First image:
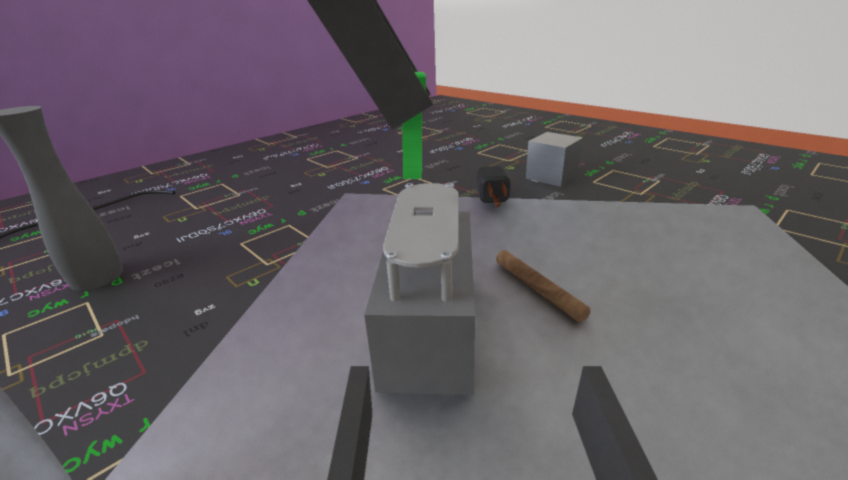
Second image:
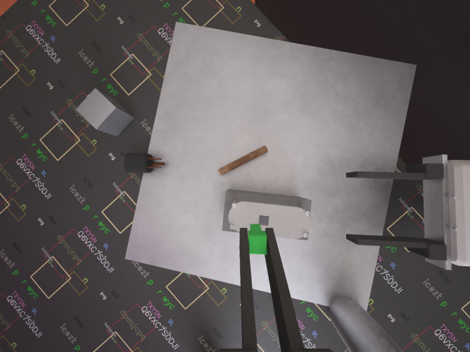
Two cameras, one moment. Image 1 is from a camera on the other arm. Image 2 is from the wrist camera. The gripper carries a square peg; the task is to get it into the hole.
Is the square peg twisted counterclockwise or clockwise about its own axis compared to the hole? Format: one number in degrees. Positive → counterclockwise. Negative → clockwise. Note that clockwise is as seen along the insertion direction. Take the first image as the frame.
6
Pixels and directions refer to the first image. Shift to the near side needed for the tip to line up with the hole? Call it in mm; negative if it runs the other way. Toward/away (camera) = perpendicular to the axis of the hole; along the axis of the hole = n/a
11.1
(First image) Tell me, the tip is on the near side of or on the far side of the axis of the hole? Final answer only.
far side
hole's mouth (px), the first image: [423, 211]
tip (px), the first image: [412, 175]
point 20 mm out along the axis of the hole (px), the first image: [421, 175]
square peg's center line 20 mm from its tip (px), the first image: [412, 138]
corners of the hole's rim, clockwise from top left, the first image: [414, 206], [433, 206], [432, 215], [412, 215]
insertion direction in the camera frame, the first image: [0.04, 0.87, 0.49]
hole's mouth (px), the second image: [263, 220]
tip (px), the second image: [254, 228]
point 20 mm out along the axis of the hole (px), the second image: [266, 225]
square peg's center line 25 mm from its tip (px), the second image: [255, 235]
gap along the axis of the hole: 16.0 mm
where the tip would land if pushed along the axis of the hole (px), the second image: [253, 224]
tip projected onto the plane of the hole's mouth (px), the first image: [414, 203]
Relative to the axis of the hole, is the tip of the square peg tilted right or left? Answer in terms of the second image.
right
